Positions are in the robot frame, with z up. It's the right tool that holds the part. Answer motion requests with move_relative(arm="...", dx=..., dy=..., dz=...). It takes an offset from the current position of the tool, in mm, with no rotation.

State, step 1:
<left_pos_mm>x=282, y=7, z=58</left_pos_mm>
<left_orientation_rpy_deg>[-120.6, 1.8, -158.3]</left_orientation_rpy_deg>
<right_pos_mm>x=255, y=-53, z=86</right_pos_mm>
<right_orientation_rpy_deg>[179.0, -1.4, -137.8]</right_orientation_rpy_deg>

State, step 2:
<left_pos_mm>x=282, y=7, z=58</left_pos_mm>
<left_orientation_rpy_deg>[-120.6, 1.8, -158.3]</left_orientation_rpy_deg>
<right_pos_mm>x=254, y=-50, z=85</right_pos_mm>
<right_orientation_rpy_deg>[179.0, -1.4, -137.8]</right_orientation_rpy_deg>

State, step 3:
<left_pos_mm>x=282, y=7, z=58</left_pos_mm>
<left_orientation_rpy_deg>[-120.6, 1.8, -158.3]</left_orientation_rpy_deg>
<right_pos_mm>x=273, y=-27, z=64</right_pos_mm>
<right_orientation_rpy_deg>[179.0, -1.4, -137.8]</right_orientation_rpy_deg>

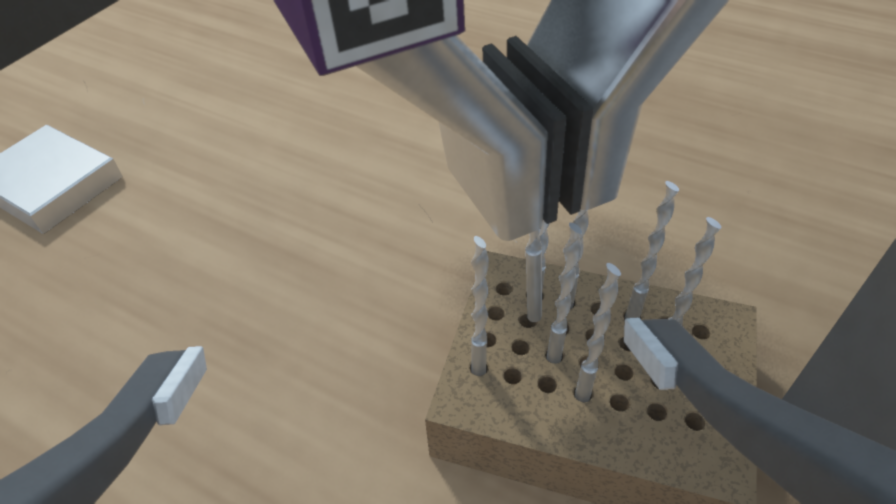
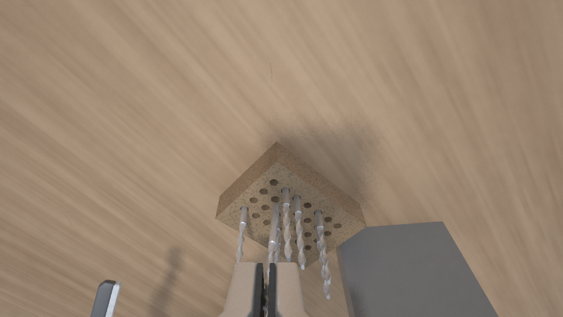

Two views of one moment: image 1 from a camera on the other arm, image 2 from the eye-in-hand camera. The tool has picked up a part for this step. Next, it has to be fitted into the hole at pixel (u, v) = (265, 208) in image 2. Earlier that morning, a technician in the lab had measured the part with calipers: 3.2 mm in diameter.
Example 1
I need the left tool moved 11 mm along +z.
move_relative(arm="left", dx=0, dy=0, dz=11)
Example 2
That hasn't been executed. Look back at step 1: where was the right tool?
x=255, y=-53, z=86
